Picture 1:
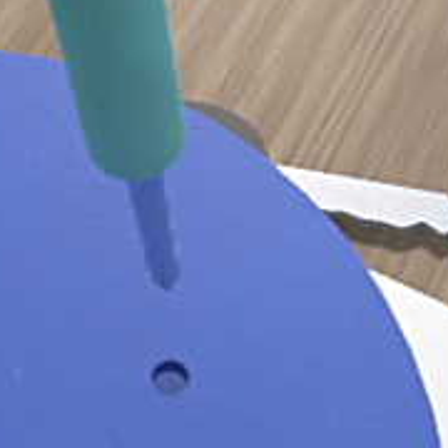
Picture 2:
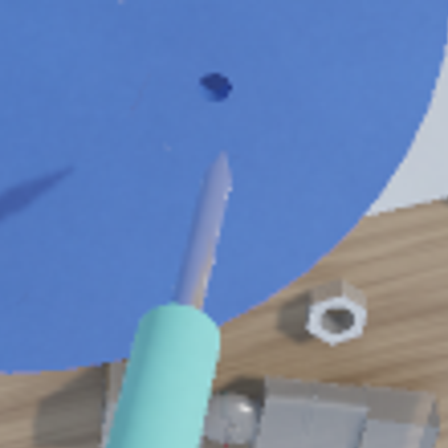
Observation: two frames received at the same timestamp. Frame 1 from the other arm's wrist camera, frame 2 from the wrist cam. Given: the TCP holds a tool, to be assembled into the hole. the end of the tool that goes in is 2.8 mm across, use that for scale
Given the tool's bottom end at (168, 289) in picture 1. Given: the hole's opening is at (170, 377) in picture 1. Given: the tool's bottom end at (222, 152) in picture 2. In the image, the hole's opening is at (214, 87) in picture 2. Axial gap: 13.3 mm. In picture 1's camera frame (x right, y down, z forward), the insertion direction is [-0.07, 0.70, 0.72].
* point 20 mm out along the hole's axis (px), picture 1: (177, 264)
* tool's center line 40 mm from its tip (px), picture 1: (117, 48)
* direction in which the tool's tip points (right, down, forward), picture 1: [0.04, 0.61, 0.79]
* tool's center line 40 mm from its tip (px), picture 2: (156, 430)
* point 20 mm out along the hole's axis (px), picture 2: (217, 205)
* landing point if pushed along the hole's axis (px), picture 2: (220, 76)
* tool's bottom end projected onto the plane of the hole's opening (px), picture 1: (164, 363)

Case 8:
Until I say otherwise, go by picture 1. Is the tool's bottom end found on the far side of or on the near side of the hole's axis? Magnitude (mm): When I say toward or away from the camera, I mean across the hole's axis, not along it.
far side, 1 mm

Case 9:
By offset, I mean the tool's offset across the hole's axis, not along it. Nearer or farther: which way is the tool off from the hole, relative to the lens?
Farther

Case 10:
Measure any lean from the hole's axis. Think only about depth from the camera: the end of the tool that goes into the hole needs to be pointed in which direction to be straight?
Toward the camera

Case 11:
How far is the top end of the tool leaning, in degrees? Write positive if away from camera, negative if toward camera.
-6.6°

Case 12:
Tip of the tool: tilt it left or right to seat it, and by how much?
Left by 6.1°
